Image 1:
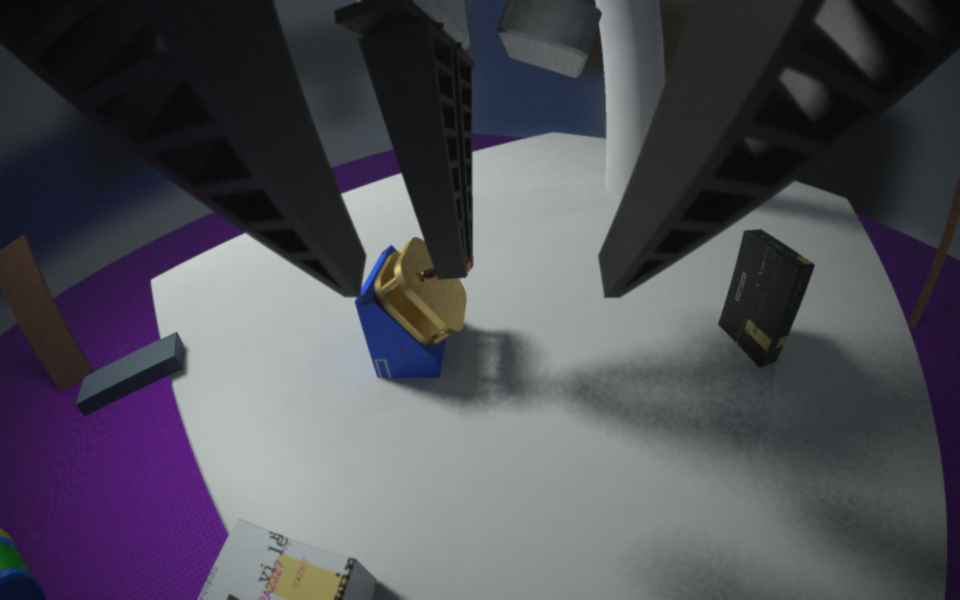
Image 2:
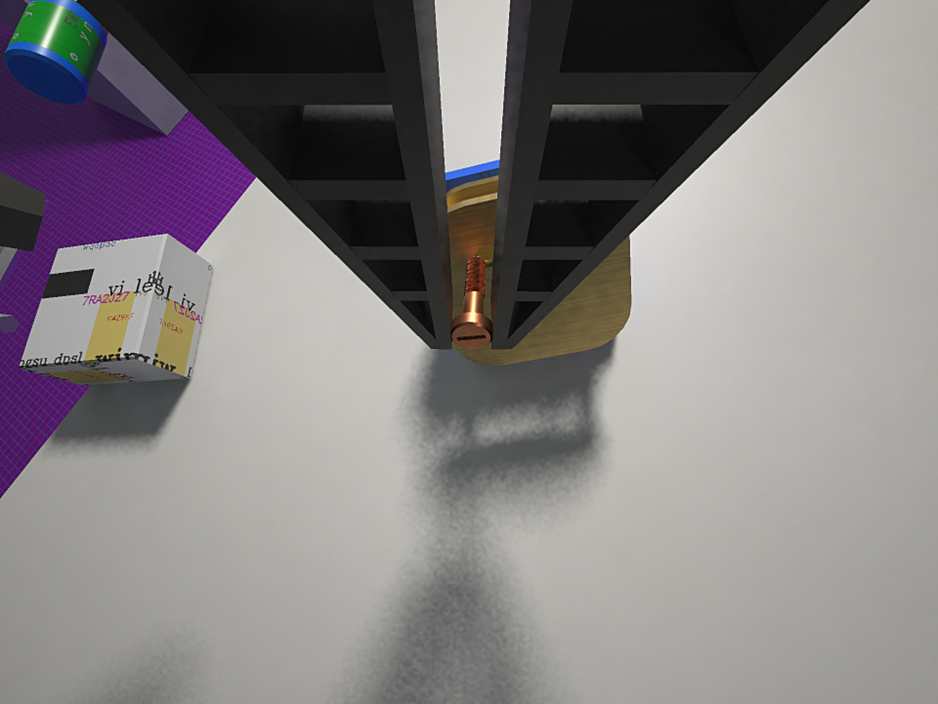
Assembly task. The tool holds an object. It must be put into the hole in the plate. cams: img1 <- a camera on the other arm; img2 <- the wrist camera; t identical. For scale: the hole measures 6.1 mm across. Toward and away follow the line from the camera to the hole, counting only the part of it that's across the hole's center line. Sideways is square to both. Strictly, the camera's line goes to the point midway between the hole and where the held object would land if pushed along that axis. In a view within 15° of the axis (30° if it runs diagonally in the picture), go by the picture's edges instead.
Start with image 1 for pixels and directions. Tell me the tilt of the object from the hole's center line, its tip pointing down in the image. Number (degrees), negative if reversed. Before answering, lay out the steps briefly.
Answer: Tip at (424, 275)
20 mm back along its center line: (459, 264)
If it were straight, that would be at (454, 254)
The difference has a component of 11.5 px down in the image
At about 2.03 px/mm, that's 11.5 / 2.03 = 5.7 mm
Its tail end leans asin(5.7 / 20) = 17° that way, so its tip points up in the image
So: -17
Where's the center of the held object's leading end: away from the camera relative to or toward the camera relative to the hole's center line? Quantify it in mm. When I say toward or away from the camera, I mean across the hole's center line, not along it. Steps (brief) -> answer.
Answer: Image 1: tip at (424, 275), hole at (420, 277)
Image 2: tip at (476, 263), hole at (486, 256)
Let g be the gap along the axis, d the offset away from image 1's camera, and s the offset downward in image 1
s ≈ 0.4 mm
In image 1 it looks 2.1 mm out along the axis: 0.89 g + 0.45 d = 2.1
In image 2 it looks -2.7 mm across the axis (right is positive): 0.99 d - 0.16 s = -2.7
Solving: g = 3.7 mm, d = -2.7 mm
So: Toward, 2.7 mm
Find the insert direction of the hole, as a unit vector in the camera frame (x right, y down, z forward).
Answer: [-0.79, 0.50, 0.36]
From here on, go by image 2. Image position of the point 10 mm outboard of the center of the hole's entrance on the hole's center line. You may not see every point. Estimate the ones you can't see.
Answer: (487, 273)
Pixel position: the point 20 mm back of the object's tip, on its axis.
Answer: (472, 322)
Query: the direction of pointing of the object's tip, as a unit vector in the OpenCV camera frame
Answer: [0.06, -0.79, 0.61]
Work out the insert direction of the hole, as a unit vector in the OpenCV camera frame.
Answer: [0.01, -0.59, 0.81]
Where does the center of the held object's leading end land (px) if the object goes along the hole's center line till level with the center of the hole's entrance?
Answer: (476, 257)
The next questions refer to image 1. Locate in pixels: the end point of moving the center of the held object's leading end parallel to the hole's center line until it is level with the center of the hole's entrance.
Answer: (419, 279)
